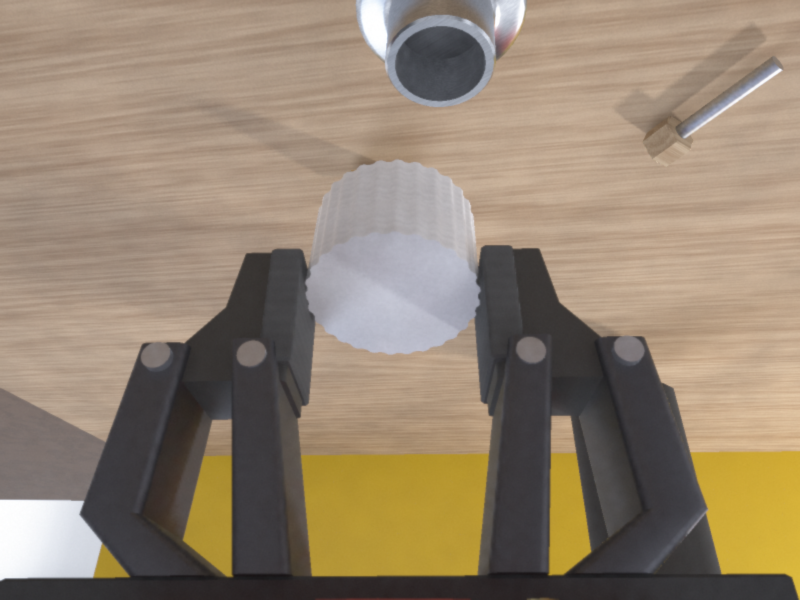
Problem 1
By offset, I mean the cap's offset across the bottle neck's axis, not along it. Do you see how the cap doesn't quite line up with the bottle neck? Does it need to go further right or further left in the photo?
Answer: It needs to go further right.
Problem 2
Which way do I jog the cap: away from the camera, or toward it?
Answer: toward
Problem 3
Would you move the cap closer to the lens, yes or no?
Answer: Yes
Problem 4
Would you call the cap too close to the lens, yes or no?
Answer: No
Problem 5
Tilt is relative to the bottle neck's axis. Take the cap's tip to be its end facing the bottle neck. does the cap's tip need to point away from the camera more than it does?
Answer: no
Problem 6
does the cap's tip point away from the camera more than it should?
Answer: yes
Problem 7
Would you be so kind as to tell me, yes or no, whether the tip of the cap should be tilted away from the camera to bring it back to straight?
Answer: No
